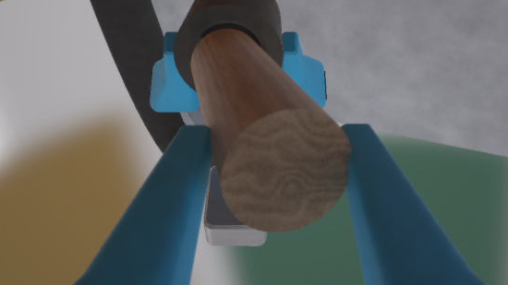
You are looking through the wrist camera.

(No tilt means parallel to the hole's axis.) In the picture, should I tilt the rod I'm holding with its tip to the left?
No
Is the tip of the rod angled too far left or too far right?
Too far left
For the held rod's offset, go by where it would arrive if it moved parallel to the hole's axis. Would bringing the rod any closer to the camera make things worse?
Yes
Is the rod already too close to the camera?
Yes
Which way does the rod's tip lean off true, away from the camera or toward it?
Away
